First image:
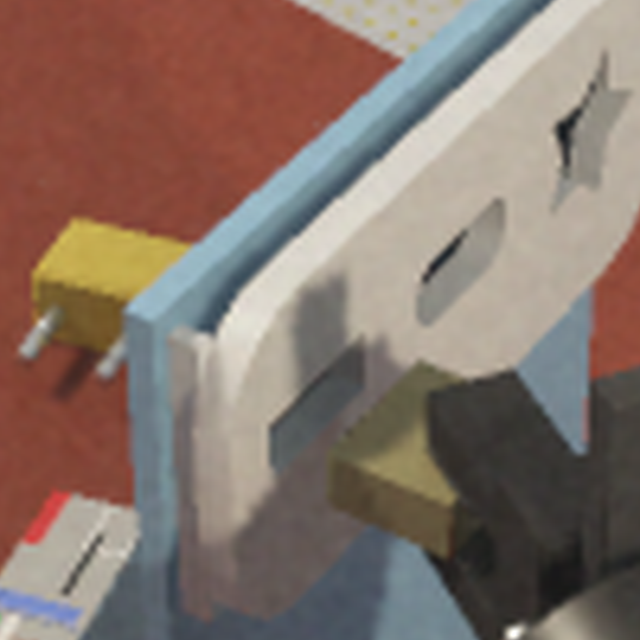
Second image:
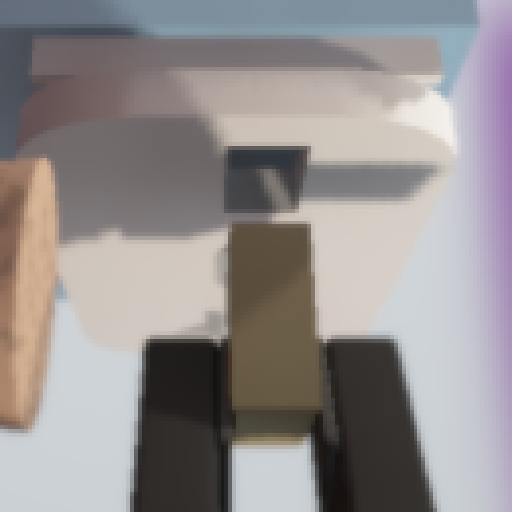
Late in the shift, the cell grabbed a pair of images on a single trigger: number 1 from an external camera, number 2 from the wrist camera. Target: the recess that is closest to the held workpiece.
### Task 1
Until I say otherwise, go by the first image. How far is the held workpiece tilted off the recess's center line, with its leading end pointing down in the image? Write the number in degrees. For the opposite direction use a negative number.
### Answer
0
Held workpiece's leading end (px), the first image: [372, 430]
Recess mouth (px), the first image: [318, 406]
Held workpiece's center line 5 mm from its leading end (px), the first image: [400, 443]
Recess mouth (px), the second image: [264, 182]
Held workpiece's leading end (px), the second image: [265, 250]
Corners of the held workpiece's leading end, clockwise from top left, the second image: [234, 222], [305, 222], [293, 275], [230, 275]
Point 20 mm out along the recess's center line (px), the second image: [269, 335]
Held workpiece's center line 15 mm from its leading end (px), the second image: [269, 373]
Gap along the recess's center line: 9.5 mm
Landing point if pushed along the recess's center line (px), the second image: [263, 181]
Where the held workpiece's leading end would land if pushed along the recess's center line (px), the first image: [318, 408]
